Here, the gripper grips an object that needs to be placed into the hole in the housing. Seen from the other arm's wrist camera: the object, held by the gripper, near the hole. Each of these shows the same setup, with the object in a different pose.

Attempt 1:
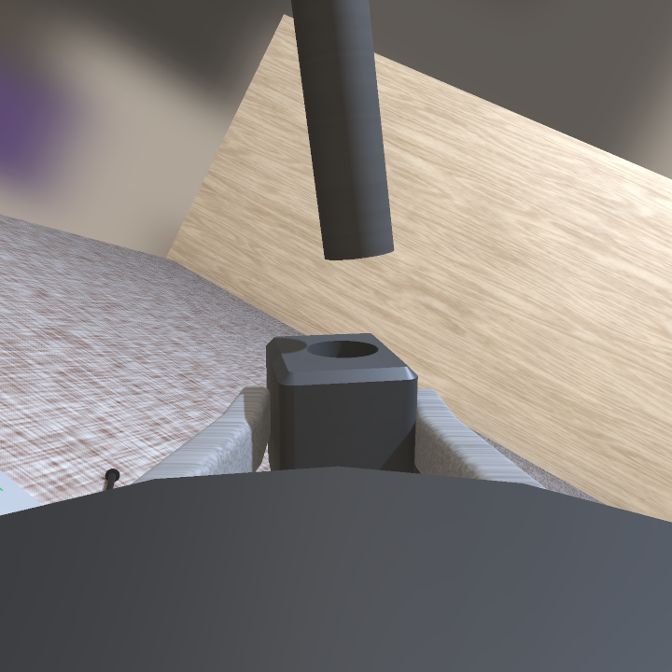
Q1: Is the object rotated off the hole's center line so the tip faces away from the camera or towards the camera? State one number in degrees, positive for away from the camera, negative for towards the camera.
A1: 2

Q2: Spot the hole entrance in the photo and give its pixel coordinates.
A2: (342, 348)

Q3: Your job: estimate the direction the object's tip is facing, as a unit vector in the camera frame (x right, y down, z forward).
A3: [0.12, 0.96, 0.24]

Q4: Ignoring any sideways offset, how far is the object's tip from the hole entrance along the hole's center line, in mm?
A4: 21.0 mm

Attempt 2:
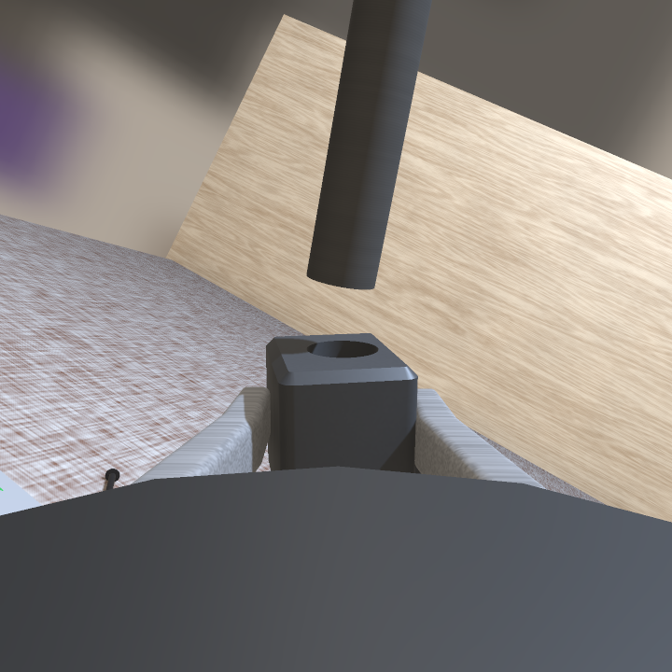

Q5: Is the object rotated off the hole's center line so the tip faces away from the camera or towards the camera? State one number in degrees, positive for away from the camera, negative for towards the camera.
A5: 2

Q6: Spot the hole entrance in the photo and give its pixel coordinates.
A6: (342, 348)

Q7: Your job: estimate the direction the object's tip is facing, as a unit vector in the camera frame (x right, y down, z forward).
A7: [-0.18, 0.95, 0.25]

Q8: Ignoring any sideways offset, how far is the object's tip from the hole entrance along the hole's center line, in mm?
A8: 15.0 mm

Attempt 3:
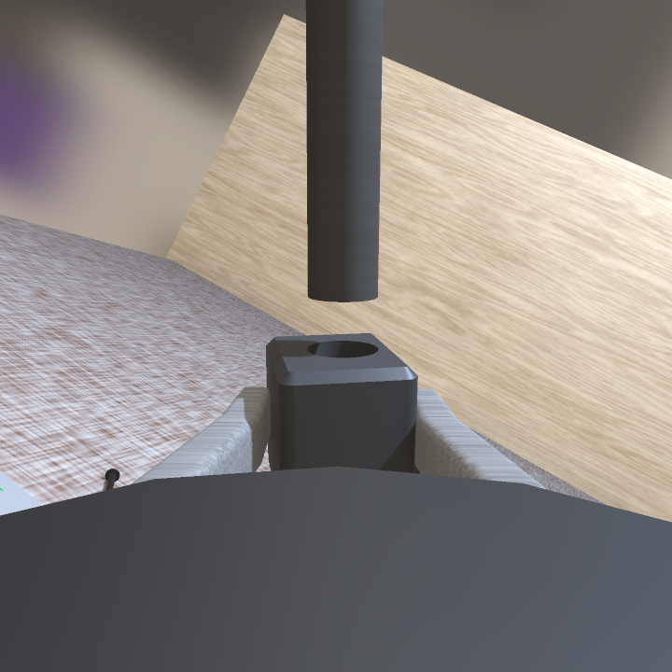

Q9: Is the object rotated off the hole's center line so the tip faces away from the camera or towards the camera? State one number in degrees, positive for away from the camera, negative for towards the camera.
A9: 0

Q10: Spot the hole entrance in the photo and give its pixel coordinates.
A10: (342, 348)

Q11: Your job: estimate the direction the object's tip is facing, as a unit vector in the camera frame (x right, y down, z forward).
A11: [0.00, 0.98, 0.22]

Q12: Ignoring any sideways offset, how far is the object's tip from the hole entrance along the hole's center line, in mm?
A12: 11.9 mm

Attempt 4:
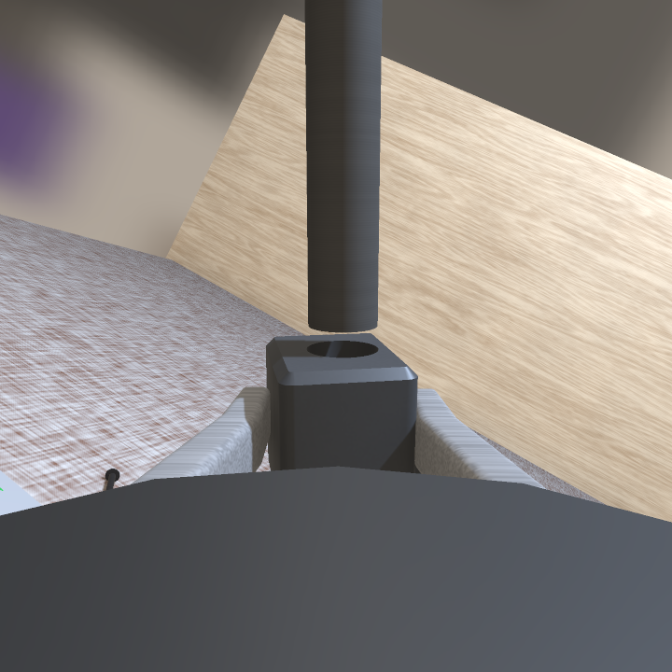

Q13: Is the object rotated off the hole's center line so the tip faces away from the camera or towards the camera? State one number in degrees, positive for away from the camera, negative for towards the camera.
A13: 0

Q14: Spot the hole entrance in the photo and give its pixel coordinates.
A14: (342, 348)

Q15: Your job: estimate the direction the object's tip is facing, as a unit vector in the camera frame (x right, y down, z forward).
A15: [0.00, 0.98, 0.22]

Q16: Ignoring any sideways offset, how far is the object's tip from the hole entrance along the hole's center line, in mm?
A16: 5.4 mm

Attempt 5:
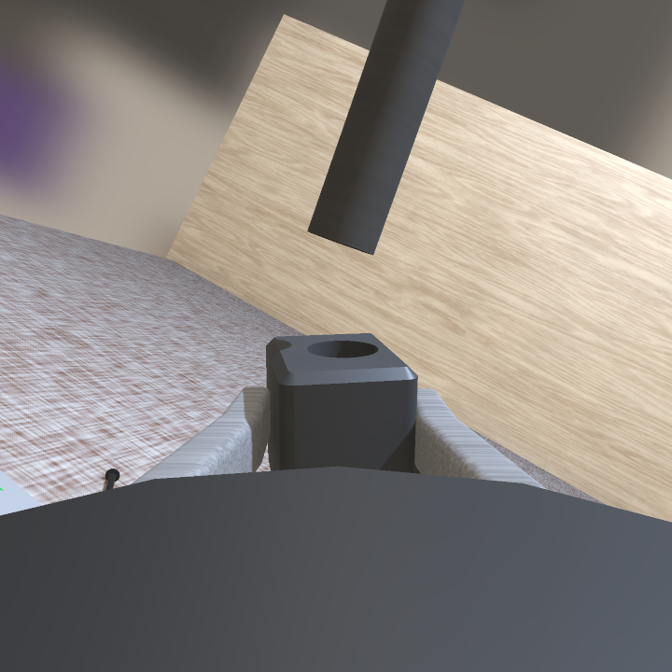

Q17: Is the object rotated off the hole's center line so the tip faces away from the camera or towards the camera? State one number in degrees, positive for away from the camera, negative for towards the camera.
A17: -6

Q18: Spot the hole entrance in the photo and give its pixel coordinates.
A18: (342, 348)

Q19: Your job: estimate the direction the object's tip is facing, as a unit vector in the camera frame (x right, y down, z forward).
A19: [-0.33, 0.93, 0.12]

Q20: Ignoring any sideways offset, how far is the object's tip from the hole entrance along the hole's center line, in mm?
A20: 23.3 mm

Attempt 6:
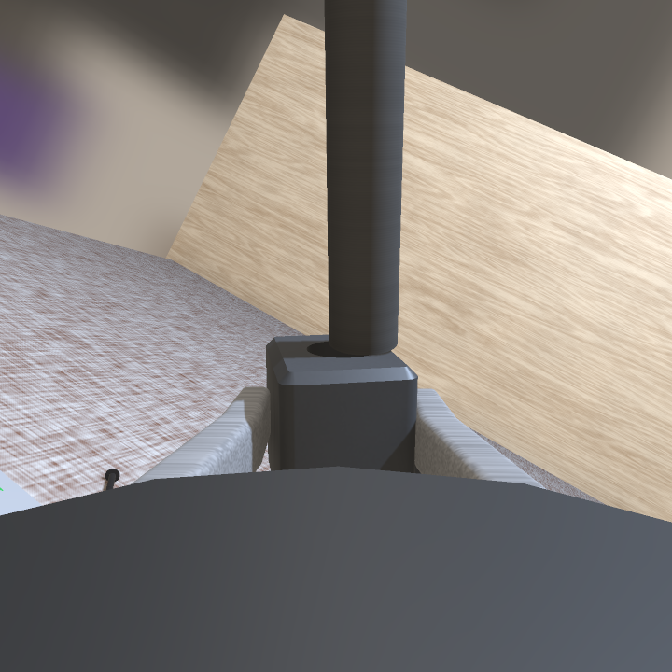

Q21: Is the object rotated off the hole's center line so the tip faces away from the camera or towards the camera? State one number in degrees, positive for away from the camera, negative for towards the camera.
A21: 8

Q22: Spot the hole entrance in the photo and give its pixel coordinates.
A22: (342, 348)

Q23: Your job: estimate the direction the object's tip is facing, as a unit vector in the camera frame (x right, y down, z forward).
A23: [0.01, 0.94, 0.35]

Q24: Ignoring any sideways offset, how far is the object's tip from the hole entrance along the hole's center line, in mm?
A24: 1.2 mm

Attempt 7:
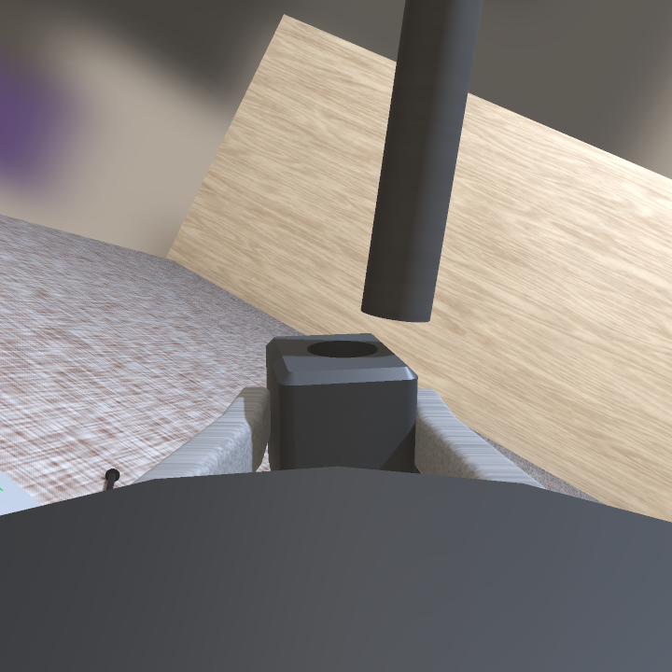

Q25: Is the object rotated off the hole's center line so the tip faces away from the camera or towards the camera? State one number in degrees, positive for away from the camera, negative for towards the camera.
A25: -2

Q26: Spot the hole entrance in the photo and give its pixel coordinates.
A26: (342, 348)

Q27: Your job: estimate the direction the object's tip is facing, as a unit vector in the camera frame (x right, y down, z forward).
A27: [-0.13, 0.97, 0.19]

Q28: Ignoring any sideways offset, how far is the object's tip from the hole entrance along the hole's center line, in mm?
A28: 7.8 mm

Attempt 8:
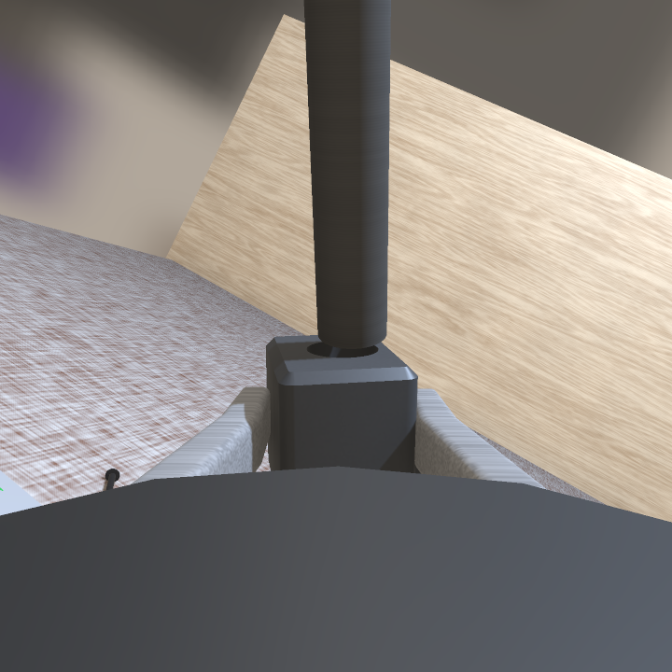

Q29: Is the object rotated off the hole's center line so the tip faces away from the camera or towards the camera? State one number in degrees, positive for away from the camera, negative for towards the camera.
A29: 14

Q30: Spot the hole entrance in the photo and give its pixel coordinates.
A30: (342, 348)

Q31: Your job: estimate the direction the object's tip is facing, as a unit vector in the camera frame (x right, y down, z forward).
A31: [0.02, 0.90, 0.44]

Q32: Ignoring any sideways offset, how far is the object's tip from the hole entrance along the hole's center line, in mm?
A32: 3.6 mm
